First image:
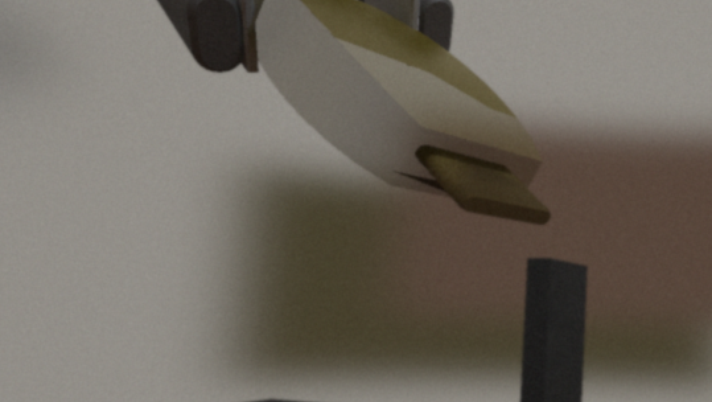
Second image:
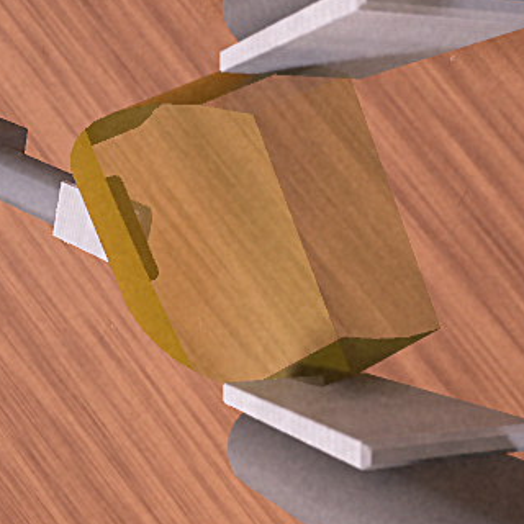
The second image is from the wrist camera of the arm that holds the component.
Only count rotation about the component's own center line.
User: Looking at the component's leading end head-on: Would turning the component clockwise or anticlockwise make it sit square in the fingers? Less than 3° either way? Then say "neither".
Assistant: anticlockwise
